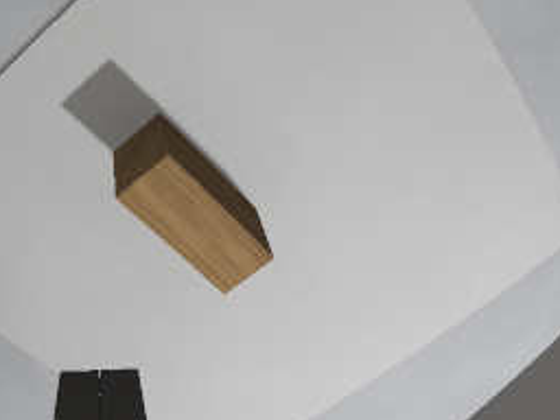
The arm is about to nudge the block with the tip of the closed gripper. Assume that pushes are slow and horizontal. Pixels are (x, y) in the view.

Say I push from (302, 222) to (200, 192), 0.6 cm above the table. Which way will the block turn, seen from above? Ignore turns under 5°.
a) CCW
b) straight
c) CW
c
